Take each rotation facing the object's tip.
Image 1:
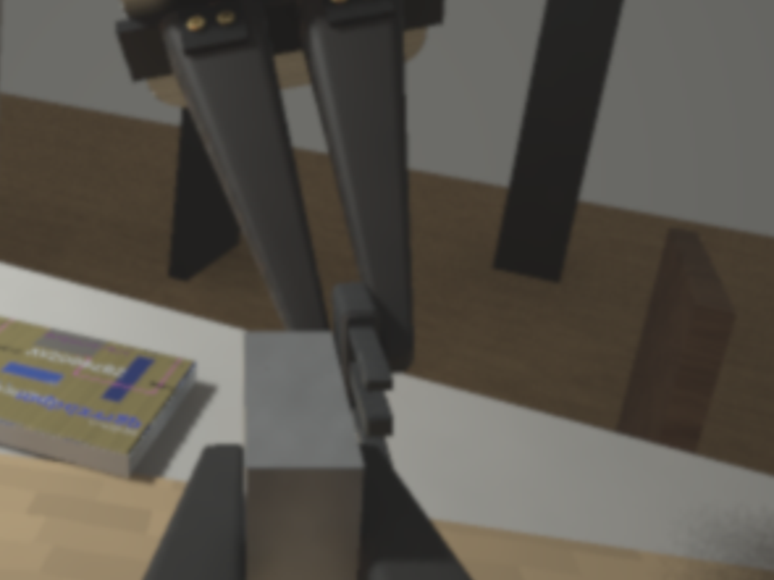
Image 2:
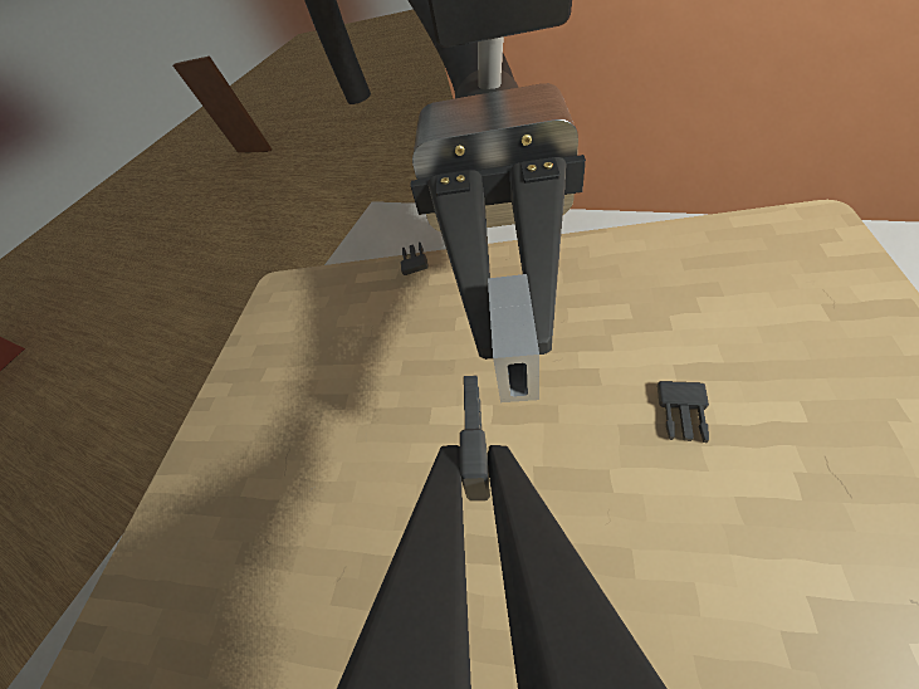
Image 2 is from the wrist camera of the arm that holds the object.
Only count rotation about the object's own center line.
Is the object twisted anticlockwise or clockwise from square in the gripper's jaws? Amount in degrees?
7.4 deg clockwise
